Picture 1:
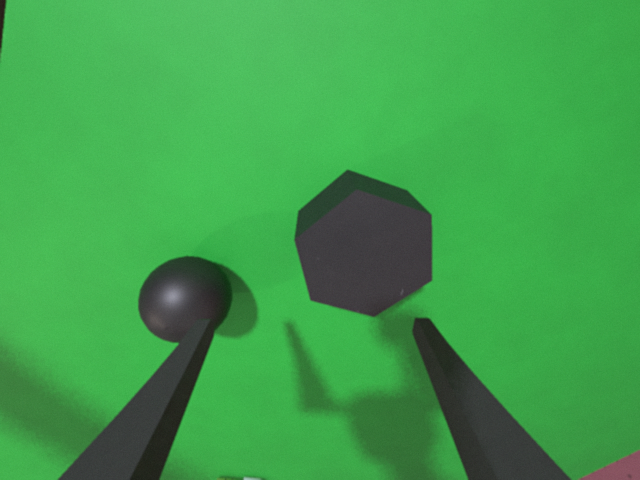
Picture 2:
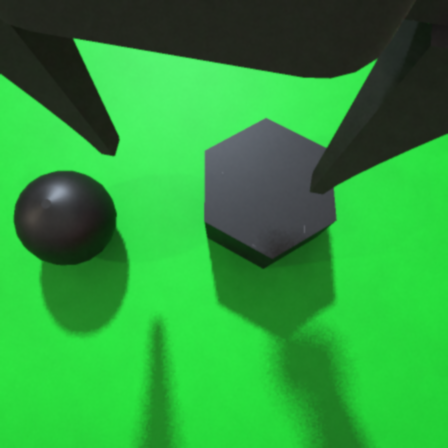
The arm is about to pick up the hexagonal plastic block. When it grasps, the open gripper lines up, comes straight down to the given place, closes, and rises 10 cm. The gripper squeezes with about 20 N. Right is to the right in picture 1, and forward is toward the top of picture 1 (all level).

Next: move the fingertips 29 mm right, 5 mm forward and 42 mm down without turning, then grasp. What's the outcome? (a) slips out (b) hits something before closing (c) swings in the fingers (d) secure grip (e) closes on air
d

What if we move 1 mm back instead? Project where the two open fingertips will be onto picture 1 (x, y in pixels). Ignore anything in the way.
[213, 327] and [413, 325]

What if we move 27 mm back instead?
[223, 368] and [404, 366]
